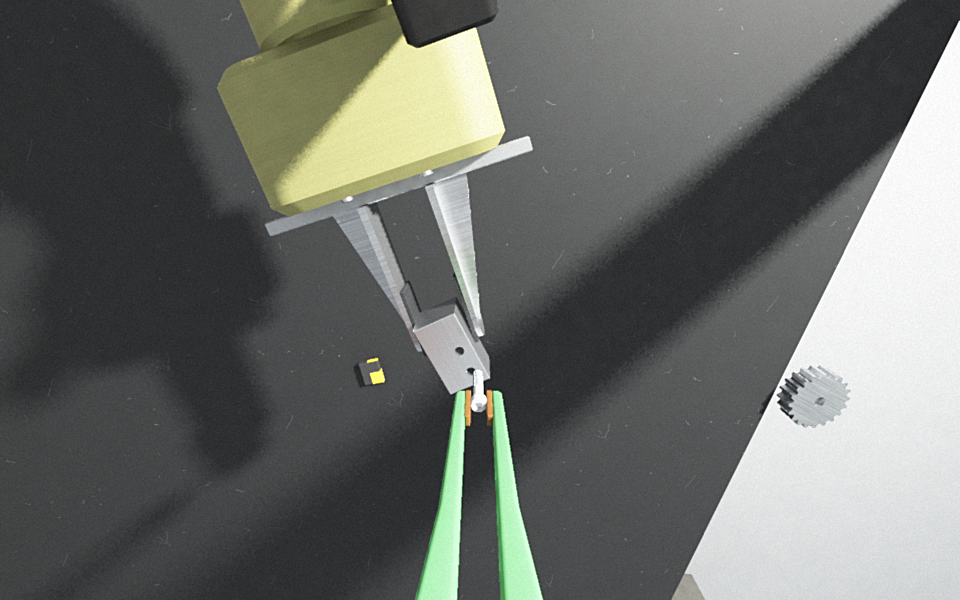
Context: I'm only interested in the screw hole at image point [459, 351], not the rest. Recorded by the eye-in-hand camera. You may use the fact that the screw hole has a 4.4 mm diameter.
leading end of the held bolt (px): (477, 373)
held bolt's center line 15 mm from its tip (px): (478, 393)
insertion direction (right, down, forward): [0.00, -0.37, 0.93]
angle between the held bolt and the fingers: 1.2°
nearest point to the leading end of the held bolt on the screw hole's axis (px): (458, 368)
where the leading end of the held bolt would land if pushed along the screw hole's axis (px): (477, 356)
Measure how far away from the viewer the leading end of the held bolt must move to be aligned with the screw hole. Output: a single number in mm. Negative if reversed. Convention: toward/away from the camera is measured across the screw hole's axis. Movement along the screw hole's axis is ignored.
-2.1
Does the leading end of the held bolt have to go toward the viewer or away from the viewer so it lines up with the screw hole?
toward
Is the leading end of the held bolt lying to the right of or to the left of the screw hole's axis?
right
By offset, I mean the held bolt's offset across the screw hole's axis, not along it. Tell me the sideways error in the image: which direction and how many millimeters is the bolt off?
Right, 8.3 mm
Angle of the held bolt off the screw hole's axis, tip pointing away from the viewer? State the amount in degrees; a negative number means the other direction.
0.2
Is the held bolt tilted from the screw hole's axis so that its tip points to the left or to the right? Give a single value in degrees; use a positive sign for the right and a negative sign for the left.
-1.2
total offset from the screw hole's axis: 8.5 mm
